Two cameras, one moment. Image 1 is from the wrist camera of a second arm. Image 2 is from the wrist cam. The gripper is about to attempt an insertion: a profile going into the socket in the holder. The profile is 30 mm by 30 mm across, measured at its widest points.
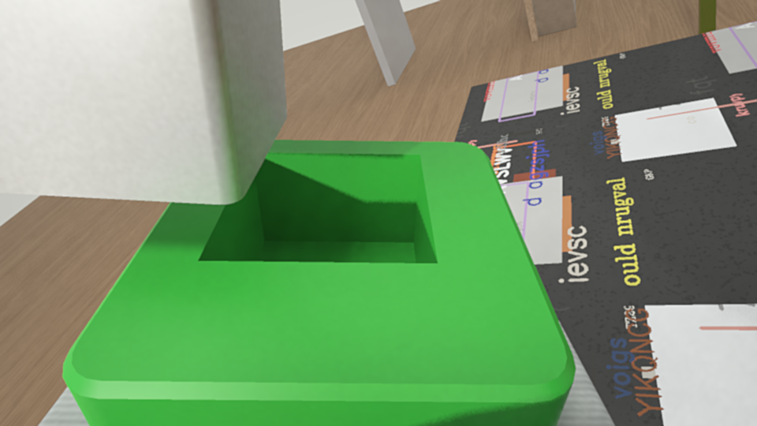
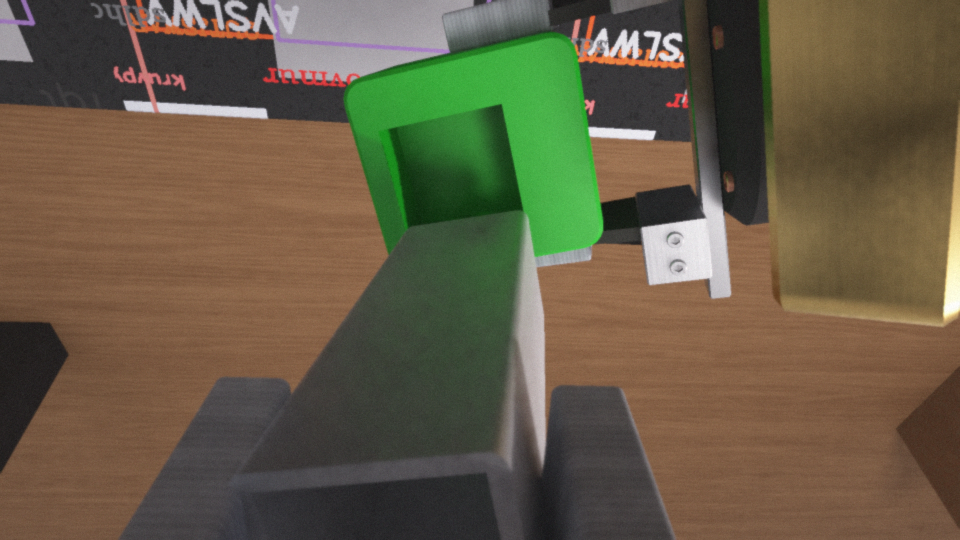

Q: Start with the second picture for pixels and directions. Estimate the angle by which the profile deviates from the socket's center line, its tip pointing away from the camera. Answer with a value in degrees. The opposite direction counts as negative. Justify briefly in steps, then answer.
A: If it were straight, the profile would be seen about 23° from end-on
It's seen about 23° from end-on
Its back end leans 23 - 23 = 0°
Final answer: 0
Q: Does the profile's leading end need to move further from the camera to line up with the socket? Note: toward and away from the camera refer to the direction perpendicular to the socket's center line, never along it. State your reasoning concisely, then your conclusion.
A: The second picture: tip at (475, 276), socket at (453, 179)
The first picture: tip at (163, 144), socket at (328, 198)
Let g be the gap along the axis, d the offset away from the second picture's camera, and s the offset to the right in the second picture
s ≈ 11.3 mm
In the second picture it looks 19.7 mm out along the axis: 0.26 g + 0.96 d - 0.14 s = 19.7
In the first picture it looks 8.7 mm out along the axis: 0.85 g + 0.29 d - 0.44 s = 8.7
Solving: g = 9.4 mm, d = 19.6 mm
Final answer: no
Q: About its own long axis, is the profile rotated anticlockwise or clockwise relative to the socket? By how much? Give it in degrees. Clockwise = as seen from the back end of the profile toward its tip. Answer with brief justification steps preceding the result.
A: Across its tip, its midline runs from (416, 284) to (536, 268)
Matched to the socket, that would run from (417, 286) to (535, 266)
So it's rolled about 2° clockwise
Final answer: clockwise, 2°
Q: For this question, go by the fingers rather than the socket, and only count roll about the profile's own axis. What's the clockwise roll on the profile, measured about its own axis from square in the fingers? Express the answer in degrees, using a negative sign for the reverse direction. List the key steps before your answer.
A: Across its tip, its midline runs from (416, 284) to (536, 268)
Square in the fingers, that would run from (415, 272) to (536, 280)
So it's rolled about 13° anticlockwise
Final answer: -13
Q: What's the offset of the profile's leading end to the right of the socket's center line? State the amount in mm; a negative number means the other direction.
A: 11.3
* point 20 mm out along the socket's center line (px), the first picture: (321, 68)
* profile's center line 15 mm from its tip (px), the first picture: (139, 33)
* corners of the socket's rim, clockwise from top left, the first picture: (251, 152), (420, 154), (437, 263), (197, 260)
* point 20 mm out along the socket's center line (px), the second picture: (444, 201)
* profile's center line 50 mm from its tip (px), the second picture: (445, 386)
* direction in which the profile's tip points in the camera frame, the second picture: [0.10, -0.35, 0.93]
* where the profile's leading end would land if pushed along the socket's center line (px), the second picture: (477, 262)
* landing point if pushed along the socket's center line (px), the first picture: (177, 200)
